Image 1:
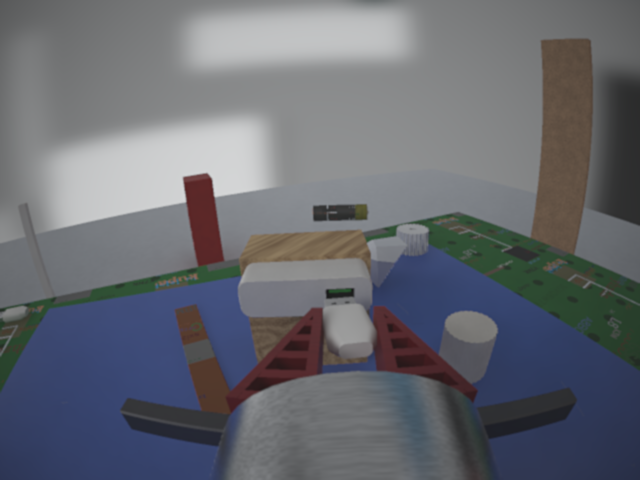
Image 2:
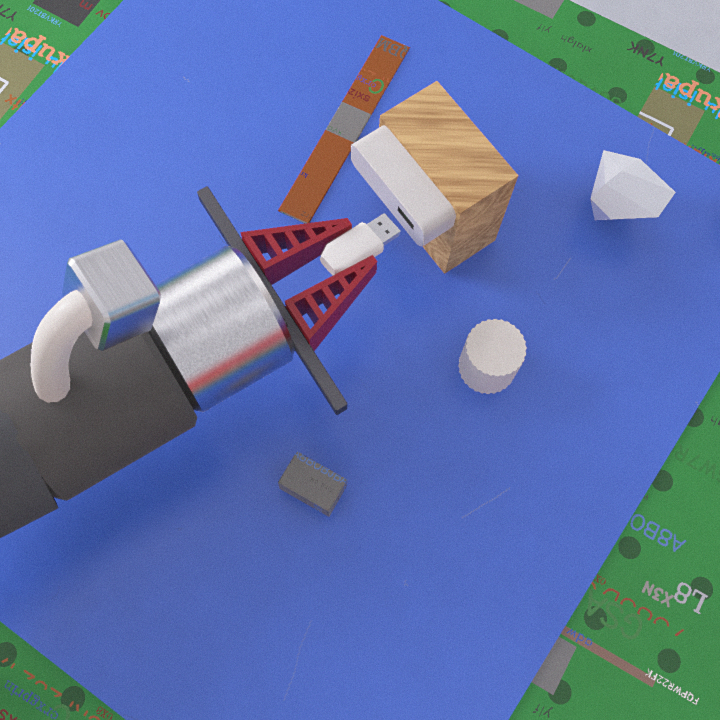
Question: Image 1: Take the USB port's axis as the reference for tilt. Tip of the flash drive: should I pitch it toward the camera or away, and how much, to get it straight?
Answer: Toward, 10°
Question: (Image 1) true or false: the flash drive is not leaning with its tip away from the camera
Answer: false
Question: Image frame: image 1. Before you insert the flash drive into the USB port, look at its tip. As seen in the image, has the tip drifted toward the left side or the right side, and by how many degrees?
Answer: The left side, 5 degrees
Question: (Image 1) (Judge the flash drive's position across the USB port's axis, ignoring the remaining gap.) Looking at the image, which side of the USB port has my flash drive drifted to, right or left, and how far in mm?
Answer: Left, 1.1 mm
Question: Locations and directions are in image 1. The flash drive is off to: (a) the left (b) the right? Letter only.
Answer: a
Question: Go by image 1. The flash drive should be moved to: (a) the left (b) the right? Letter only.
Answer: b
